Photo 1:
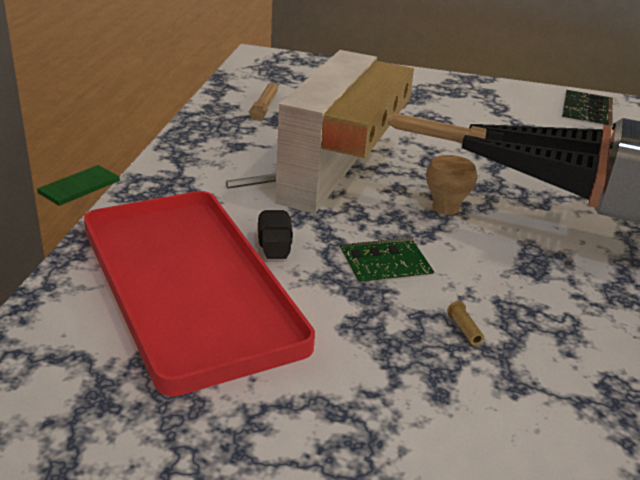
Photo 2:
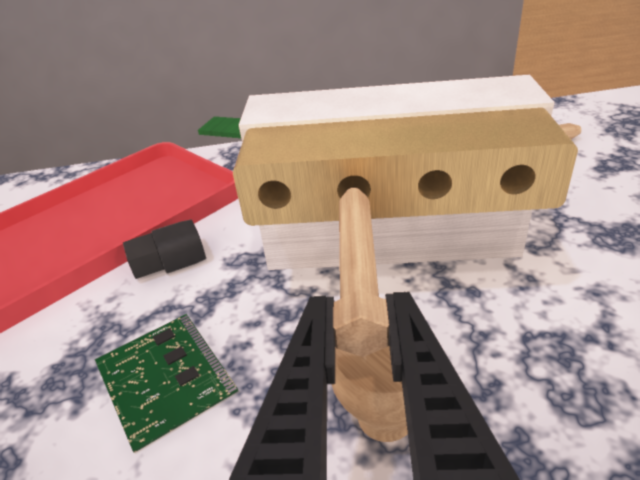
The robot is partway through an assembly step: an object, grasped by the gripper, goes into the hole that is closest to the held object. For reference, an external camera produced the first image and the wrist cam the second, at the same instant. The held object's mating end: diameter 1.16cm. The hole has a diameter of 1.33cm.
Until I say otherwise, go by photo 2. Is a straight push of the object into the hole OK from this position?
Yes. It's lined up and straight, so push it straight in.
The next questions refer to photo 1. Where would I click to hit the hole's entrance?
(384, 118)
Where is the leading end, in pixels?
(388, 119)
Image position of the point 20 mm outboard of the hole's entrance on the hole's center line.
(409, 123)
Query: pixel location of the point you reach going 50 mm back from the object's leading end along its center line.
(453, 133)
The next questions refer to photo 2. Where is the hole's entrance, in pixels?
(353, 190)
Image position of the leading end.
(353, 194)
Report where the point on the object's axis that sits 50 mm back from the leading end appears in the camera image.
(358, 281)
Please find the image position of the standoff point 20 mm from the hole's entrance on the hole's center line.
(355, 219)
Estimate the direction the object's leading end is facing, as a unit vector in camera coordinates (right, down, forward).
[0.02, -0.61, 0.79]
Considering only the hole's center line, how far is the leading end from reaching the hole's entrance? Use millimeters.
3.4 mm
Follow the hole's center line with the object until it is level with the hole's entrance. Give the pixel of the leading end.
(353, 190)
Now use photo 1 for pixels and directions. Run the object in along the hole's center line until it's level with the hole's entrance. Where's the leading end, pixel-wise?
(384, 118)
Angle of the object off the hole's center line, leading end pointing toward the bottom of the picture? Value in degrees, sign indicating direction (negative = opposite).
0
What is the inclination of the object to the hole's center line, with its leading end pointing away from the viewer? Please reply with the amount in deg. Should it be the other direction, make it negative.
0
